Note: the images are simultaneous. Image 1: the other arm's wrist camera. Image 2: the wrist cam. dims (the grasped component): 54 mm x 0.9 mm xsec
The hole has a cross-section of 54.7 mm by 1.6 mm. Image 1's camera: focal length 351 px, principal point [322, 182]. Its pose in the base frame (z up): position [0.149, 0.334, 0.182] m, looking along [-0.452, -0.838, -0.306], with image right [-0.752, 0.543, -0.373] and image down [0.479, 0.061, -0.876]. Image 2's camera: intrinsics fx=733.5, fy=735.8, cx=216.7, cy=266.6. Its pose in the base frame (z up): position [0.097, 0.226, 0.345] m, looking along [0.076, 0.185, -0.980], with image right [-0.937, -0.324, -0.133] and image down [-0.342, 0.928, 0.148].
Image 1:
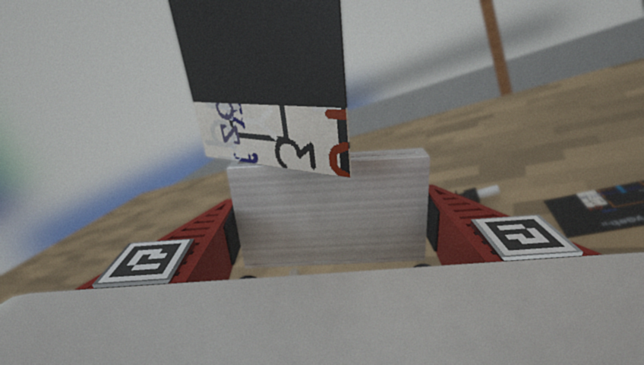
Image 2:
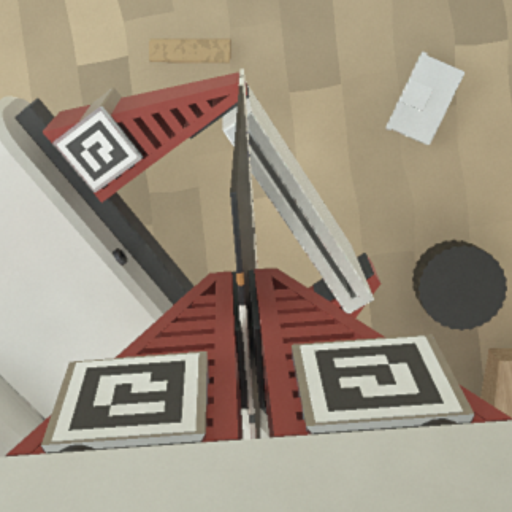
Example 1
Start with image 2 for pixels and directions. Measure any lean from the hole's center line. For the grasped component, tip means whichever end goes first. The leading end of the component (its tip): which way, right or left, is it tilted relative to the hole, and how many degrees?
Right, 3°
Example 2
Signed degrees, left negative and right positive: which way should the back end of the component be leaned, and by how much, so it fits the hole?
+3°
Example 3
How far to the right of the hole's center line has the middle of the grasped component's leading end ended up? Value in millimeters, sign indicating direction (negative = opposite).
-10.8
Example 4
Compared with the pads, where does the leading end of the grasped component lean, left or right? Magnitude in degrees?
3° right
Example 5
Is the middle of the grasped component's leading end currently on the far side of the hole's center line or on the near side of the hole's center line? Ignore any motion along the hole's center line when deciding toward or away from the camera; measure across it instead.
near side
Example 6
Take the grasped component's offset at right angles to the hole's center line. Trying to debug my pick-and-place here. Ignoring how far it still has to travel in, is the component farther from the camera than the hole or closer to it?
Closer
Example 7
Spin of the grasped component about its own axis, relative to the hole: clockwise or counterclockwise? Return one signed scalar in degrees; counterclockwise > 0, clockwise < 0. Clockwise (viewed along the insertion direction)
-29
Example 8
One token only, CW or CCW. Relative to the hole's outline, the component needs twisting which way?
CCW
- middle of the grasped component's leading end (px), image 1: [270, 165]
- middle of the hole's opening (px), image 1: [326, 157]
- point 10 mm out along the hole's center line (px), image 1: [324, 125]
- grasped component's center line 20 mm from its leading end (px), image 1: [258, 98]
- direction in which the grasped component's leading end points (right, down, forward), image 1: [0.09, 0.90, 0.42]
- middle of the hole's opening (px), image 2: [302, 219]
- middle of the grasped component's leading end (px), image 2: [249, 178]
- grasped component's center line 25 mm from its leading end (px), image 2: [249, 215]
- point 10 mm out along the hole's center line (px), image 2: [307, 234]
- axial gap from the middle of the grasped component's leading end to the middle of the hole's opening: 0.2 mm
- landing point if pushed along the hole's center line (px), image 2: [249, 178]
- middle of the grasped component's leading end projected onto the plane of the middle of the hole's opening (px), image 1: [270, 166]
